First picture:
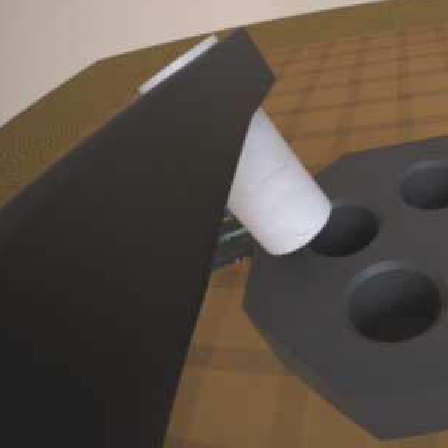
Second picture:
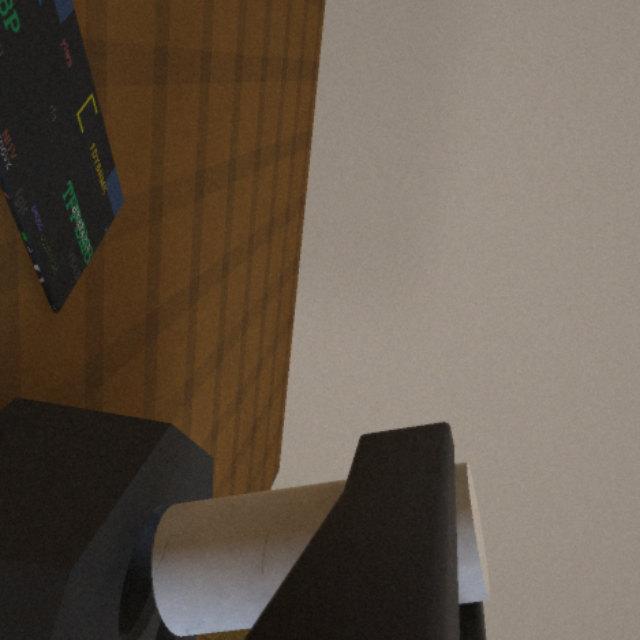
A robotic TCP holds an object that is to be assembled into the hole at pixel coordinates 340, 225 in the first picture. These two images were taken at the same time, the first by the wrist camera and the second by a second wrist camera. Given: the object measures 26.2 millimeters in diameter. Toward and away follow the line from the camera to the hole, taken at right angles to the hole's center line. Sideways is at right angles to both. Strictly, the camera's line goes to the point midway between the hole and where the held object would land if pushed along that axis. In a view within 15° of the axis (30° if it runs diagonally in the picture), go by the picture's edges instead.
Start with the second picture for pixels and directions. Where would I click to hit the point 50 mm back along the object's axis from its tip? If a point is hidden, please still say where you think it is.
(412, 537)
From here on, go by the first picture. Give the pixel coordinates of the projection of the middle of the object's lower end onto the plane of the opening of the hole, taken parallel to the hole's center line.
(306, 247)
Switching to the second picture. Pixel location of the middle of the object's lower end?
(177, 568)
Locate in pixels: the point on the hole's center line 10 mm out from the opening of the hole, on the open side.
(190, 581)
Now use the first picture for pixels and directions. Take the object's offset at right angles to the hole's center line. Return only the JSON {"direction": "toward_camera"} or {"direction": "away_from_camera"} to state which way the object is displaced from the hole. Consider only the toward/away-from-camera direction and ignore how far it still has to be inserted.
{"direction": "toward_camera"}
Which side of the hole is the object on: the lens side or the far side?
the lens side
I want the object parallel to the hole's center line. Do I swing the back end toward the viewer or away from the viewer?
Toward
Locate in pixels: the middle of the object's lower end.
(298, 226)
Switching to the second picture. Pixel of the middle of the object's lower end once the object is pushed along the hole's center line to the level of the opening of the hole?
(131, 560)
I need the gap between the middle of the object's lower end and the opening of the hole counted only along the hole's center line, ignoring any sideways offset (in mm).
9.8 mm
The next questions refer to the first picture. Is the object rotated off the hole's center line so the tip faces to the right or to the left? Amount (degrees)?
Right, 17°
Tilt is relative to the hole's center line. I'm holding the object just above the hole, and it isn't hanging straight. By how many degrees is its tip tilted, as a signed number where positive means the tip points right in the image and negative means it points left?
17°
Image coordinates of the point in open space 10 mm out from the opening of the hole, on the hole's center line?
(333, 204)
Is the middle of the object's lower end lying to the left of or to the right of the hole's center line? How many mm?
Left, 13.5 mm
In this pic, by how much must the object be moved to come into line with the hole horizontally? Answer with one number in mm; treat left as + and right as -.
-13.5 mm
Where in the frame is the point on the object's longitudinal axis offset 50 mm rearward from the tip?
(201, 99)
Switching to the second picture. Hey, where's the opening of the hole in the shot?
(147, 573)
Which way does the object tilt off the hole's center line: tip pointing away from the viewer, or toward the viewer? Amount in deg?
Away, 12°
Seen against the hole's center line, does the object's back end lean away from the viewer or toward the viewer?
Toward
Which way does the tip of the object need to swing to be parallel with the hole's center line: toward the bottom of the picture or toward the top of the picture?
Up
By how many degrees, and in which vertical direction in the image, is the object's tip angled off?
15° down
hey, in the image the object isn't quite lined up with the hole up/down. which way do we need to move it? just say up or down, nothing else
down
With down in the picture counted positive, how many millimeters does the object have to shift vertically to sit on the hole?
2.1 mm
